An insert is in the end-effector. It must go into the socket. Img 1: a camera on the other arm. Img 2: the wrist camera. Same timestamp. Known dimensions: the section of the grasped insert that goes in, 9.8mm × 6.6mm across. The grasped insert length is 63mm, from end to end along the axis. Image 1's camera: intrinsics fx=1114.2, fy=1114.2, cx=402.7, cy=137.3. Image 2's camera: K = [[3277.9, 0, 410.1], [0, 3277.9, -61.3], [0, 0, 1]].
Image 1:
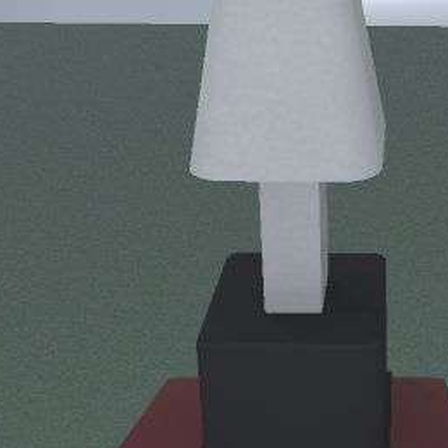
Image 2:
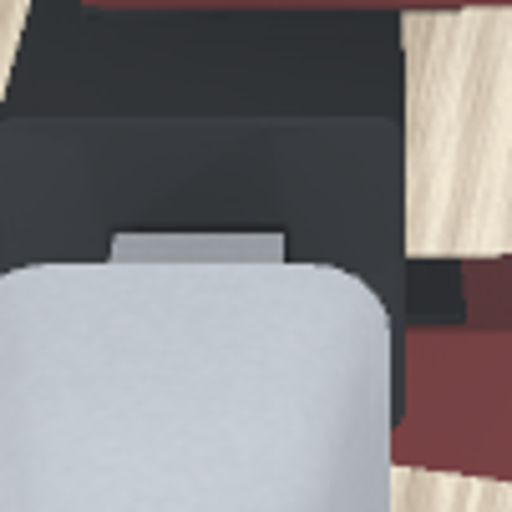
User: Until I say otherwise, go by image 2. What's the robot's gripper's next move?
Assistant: It's lined up and straight, so slide it straight in.
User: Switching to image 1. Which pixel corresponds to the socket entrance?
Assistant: (298, 294)
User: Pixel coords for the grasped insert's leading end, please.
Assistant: (297, 293)
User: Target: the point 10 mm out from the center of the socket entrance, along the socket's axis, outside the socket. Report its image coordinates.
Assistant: (295, 217)
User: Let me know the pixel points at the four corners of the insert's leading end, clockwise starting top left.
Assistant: (276, 275), (327, 275), (321, 312), (266, 312)
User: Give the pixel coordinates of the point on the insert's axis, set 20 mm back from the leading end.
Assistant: (292, 134)
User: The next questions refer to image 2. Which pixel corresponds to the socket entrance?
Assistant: (201, 281)
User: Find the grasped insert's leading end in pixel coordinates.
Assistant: (200, 282)
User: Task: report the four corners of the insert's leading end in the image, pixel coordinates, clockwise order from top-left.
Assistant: (118, 233), (280, 233), (282, 331), (122, 331)
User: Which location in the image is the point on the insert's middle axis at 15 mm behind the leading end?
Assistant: (186, 407)
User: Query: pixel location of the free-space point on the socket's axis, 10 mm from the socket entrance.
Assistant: (191, 362)
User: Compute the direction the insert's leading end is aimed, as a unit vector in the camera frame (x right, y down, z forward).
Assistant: [-0.01, -0.35, 0.94]
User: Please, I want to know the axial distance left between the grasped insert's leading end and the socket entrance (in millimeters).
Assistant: 0
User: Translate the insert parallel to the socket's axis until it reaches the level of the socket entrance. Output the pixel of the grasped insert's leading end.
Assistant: (201, 281)
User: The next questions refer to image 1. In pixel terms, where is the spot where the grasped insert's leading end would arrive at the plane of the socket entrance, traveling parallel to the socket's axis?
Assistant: (297, 294)
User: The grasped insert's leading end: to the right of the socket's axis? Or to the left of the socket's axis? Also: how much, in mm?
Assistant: 0 mm
